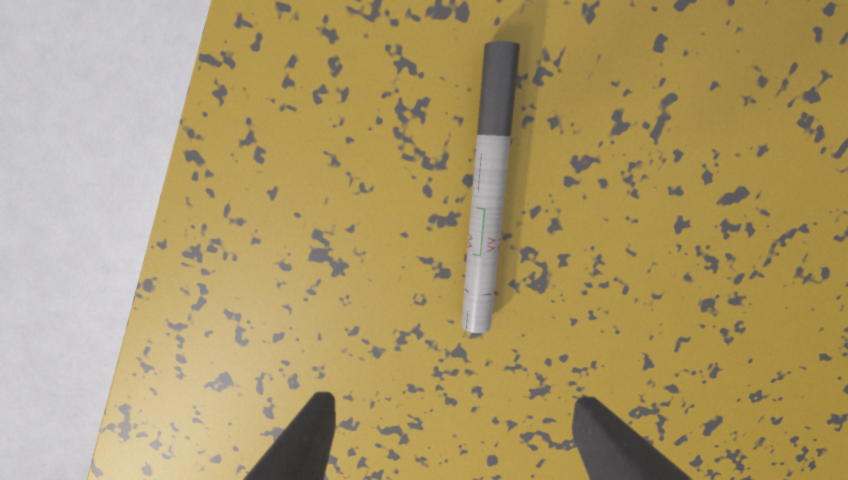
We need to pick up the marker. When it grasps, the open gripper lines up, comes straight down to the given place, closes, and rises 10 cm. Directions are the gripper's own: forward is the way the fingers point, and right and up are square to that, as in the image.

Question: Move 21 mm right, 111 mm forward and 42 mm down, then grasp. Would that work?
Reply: No.
